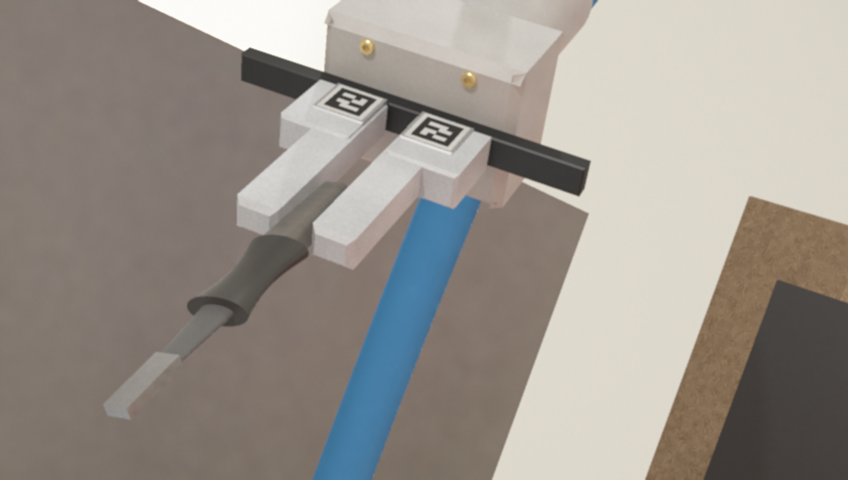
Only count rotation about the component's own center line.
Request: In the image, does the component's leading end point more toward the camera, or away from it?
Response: toward
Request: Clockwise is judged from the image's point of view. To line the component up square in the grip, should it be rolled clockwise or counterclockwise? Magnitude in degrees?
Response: 18 degrees clockwise
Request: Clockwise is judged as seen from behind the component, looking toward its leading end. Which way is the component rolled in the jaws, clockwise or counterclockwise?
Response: clockwise
